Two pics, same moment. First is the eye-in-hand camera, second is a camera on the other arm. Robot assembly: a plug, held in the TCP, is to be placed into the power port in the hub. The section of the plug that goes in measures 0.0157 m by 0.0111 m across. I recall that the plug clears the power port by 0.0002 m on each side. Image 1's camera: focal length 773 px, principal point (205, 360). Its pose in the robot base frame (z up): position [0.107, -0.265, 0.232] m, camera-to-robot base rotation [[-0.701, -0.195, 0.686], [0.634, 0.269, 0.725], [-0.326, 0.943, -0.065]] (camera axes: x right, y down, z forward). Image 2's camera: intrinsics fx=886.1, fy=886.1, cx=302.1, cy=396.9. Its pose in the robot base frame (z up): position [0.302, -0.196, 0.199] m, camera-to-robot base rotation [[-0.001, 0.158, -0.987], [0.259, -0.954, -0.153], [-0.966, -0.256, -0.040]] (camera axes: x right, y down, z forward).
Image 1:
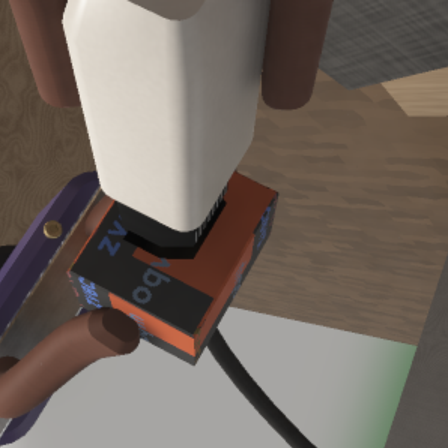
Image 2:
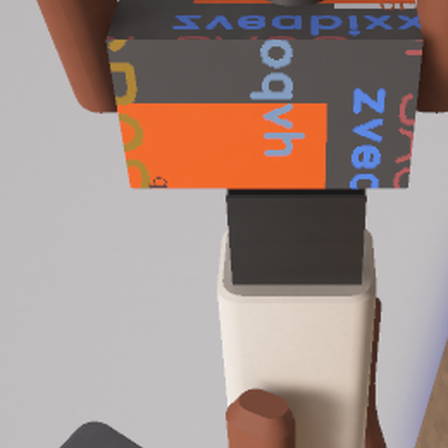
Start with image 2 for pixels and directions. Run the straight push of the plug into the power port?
Yes. It's lined up and straight, so guide it straight in.
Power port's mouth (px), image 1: (178, 215)
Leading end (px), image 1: (179, 203)
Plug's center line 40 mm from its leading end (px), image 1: (172, 24)
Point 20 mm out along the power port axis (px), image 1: (175, 147)
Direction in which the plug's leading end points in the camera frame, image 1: [-0.01, 0.28, 0.96]
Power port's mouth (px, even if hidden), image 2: (296, 136)
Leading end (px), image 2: (296, 168)
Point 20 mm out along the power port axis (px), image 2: (297, 277)
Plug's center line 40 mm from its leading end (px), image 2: (298, 403)
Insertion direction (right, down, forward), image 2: [0.00, -0.69, -0.73]
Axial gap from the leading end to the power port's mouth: 4.2 mm
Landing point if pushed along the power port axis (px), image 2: (296, 136)
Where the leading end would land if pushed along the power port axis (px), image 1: (179, 215)
